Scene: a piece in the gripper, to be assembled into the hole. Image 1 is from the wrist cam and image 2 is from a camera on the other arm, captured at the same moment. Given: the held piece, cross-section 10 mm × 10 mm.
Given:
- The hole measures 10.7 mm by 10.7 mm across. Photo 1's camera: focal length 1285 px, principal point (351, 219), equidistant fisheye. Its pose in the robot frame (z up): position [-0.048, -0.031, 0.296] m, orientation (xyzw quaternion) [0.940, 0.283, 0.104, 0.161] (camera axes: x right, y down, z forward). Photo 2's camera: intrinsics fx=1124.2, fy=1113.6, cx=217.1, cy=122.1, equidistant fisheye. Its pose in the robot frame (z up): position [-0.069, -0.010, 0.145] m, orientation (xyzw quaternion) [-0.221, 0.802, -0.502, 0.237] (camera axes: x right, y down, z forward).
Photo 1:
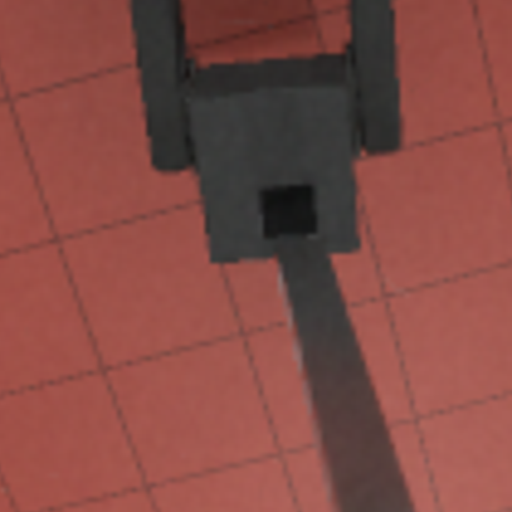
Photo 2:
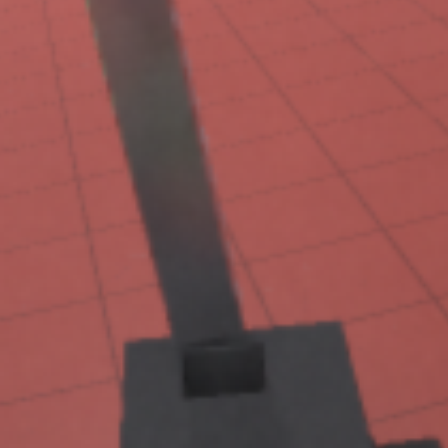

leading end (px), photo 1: (301, 261)
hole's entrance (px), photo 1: (288, 212)
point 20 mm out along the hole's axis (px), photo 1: (287, 252)
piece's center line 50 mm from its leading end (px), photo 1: (332, 372)
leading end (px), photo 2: (208, 318)
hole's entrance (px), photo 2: (224, 369)
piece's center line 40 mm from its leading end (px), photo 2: (145, 56)
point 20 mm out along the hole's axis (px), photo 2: (210, 239)
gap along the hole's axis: 2 mm
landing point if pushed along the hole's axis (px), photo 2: (209, 330)
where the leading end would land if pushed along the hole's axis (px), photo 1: (301, 257)
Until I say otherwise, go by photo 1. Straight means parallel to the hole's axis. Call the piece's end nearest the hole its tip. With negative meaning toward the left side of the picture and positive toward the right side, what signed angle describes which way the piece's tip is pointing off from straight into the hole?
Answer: -5.8°
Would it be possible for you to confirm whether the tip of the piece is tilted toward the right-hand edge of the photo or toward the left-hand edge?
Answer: It is tilted toward the left-hand edge.
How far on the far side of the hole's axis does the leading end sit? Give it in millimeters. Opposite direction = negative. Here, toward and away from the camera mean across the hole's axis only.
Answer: 10
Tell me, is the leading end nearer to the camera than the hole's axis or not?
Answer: no
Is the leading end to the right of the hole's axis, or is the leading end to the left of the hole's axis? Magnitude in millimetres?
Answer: right, 3 mm
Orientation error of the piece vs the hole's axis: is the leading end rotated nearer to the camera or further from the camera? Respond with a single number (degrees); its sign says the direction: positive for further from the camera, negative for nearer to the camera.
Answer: 2.2
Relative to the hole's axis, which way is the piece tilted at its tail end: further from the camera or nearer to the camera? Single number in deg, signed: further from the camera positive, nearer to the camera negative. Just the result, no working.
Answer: -2.2
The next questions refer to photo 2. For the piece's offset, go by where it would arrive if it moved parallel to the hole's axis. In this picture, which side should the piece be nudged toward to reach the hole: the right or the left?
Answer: It should be nudged toward the right.
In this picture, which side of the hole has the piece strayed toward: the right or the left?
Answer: It has strayed toward the left.
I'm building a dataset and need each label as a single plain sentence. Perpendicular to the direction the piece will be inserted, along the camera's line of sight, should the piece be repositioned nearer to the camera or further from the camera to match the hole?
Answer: It should be repositioned nearer to the camera.
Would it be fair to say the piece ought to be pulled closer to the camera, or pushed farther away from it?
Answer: pulled
